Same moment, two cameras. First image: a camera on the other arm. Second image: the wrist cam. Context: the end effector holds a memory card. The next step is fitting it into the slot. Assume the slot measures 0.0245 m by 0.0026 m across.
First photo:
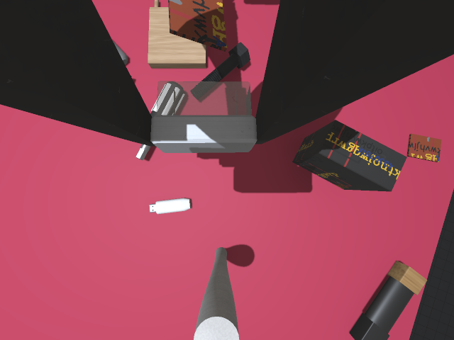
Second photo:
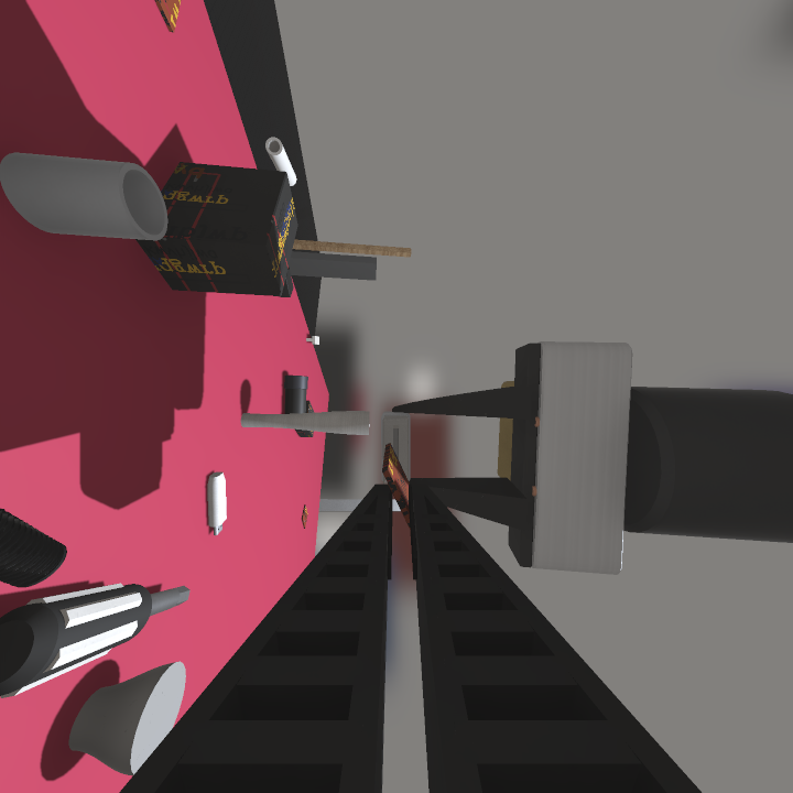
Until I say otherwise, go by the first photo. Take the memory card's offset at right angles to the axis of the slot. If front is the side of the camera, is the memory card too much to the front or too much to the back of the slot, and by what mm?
Too much to the front, 1.7 mm.
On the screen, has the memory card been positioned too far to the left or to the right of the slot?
It has been positioned too far to the left.
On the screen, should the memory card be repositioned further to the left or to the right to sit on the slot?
It should be repositioned further to the right.
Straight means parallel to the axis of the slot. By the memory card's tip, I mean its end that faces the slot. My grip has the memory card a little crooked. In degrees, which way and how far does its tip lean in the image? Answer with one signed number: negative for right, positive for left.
-4°
